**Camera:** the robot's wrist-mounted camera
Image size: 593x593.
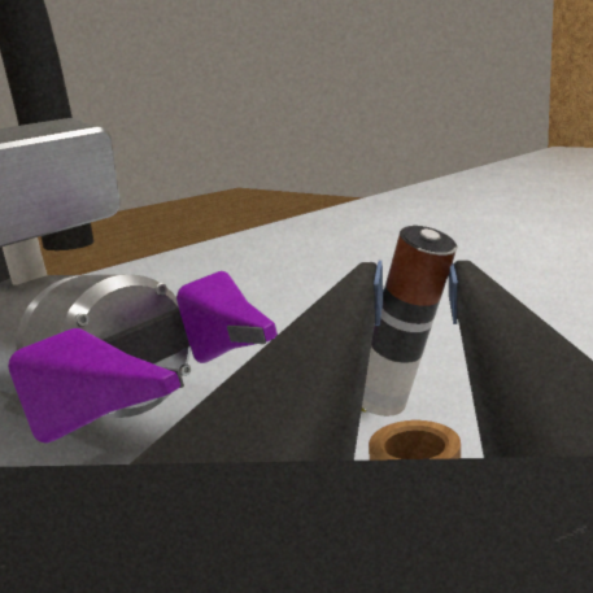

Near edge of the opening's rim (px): [415, 458]
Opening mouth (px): [414, 442]
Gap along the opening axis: 13 mm
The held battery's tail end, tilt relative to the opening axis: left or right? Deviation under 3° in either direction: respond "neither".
Right
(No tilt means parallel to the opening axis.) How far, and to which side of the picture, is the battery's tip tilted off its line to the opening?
15° to the left
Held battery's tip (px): [380, 399]
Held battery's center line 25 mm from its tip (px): [403, 324]
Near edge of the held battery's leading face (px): [378, 416]
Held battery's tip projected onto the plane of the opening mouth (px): [382, 443]
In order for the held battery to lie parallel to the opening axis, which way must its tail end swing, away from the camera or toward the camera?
Away
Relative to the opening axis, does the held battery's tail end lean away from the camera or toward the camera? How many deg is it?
13° toward
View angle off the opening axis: 60°
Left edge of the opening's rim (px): [384, 443]
